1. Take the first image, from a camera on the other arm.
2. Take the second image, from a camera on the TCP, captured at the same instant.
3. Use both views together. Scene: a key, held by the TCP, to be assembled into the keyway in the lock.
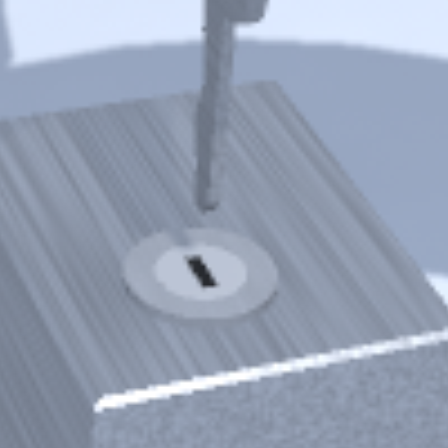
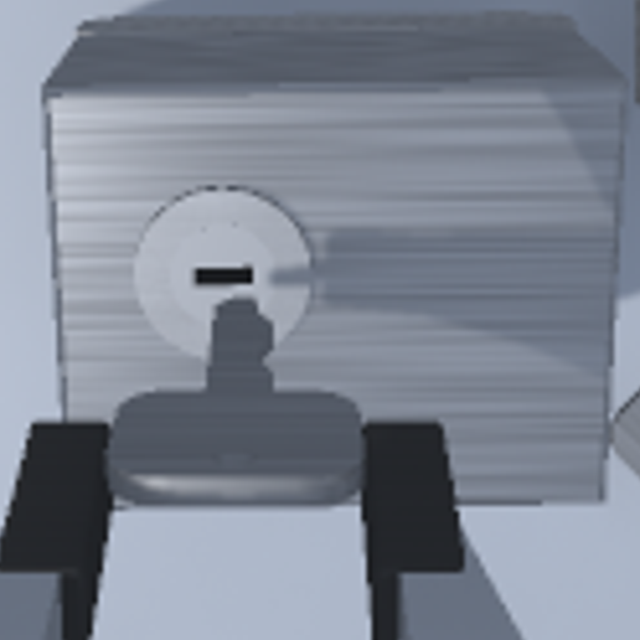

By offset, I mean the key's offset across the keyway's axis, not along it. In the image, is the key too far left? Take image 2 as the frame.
No
